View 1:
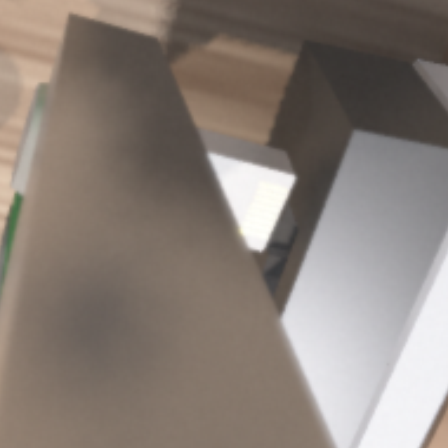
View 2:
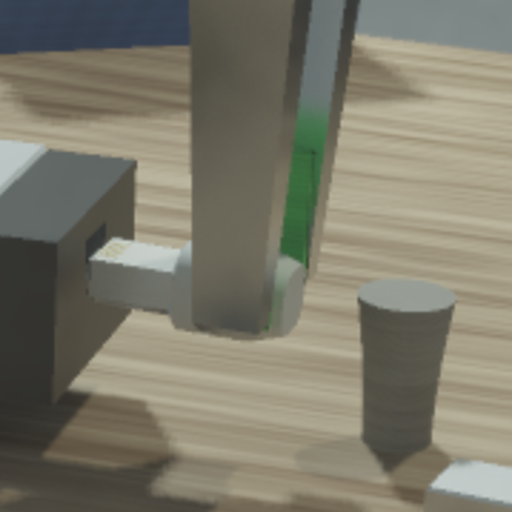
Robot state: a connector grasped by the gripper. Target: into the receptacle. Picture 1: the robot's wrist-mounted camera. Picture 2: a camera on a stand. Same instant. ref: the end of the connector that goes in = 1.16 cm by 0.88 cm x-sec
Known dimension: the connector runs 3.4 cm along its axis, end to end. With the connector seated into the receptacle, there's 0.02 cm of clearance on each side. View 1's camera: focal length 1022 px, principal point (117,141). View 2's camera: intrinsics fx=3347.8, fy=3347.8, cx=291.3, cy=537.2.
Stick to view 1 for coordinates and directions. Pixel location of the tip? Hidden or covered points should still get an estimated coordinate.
(275,201)
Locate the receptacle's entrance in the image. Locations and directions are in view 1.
(279,253)
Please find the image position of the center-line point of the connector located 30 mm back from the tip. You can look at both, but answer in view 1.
(53,142)
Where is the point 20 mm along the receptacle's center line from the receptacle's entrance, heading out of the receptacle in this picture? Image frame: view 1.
(134,226)
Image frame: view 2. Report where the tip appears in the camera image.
(99,266)
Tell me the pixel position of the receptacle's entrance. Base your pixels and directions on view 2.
(95,250)
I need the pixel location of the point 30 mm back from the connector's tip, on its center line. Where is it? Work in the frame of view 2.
(271,296)
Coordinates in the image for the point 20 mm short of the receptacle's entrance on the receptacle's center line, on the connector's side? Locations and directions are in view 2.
(210,265)
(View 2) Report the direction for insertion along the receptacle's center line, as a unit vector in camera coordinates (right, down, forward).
[-0.97, -0.14, 0.18]
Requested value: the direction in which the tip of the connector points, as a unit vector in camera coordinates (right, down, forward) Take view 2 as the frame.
[-0.96, -0.18, 0.23]
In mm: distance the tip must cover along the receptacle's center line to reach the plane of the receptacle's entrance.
2.9 mm
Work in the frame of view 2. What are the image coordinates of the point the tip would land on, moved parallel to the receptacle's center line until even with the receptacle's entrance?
(83,264)
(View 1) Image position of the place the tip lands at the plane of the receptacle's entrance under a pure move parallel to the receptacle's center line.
(296,205)
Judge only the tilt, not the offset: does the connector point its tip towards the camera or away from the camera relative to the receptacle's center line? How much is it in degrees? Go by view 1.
Away, 0.7°
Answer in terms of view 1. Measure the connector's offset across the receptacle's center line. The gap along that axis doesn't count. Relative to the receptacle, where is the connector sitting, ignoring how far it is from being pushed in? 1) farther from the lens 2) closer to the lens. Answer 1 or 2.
2
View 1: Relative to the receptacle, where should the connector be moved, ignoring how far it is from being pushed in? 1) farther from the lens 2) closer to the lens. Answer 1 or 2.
1
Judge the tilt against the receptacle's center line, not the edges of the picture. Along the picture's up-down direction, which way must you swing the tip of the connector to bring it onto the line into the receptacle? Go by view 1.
Upward
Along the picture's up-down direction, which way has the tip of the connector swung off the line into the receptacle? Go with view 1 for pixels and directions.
Downward
